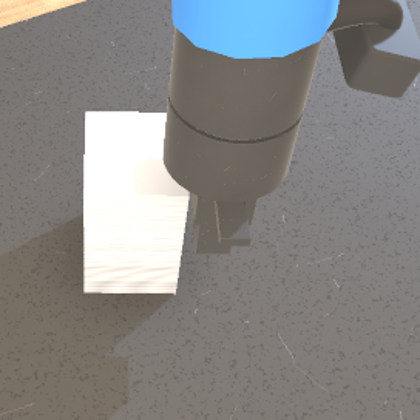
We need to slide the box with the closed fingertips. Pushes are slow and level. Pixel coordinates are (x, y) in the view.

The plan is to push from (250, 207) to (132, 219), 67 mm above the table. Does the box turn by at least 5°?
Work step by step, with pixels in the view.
In the view, it goes mostly left.
The center of mass is at (131, 205). Projected to the push's height, it's at (133, 179).
The push's line passes below the center of mass.
Pushing left, below the center of mass, turns it clockwise.
Answer: Yes
